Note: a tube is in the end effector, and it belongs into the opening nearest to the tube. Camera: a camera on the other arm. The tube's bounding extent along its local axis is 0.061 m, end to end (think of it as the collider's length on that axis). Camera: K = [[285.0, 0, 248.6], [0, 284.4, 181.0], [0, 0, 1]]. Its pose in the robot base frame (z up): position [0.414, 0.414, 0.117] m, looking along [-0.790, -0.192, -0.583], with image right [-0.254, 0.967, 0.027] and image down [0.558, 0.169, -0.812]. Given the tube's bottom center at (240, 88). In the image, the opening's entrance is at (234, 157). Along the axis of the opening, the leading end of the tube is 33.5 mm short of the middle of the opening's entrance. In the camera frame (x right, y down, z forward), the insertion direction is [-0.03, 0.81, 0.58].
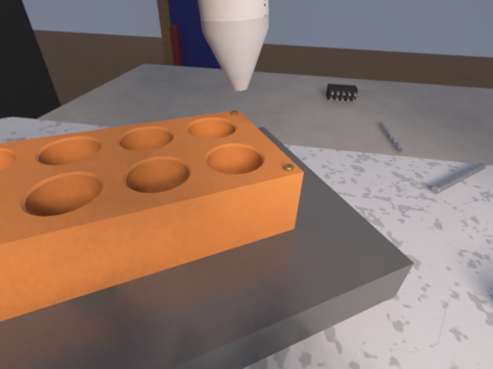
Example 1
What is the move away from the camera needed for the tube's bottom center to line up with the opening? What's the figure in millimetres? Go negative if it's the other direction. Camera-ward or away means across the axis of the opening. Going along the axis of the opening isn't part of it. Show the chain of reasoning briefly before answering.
Bottom at (240, 88), opening at (234, 157)
Gap along the axis ≈ 33.5 mm
Pushed straight in, it lands at (239, 149)
Its miss has a component of 7.9 px away from the camera
Scale that way ≈ 0.94 px/mm
Offset = 7.9 / 0.94 = 8.4 mm
Final answer: -8.4
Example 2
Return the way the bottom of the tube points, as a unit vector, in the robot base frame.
[-0.04, 0.08, -1.00]
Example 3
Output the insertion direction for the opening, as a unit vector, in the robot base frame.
[0.00, 0.00, -1.00]
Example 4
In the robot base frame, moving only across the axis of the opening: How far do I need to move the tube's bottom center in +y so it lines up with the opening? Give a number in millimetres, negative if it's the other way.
0.0
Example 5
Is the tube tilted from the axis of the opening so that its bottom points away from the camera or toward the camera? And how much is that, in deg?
away, 1 degree
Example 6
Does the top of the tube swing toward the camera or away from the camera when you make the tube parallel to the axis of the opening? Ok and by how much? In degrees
away, 1 degree
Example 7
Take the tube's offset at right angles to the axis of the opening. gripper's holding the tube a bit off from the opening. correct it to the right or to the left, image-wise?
to the left
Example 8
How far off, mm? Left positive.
-2.5 mm
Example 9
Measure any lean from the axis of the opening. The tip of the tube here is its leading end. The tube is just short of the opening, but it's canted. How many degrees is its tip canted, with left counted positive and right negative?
-5°
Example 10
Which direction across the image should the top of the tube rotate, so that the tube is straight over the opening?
Right
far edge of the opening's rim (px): (235, 144)
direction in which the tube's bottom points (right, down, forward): [0.06, 0.80, 0.60]
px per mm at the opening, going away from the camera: 1.0
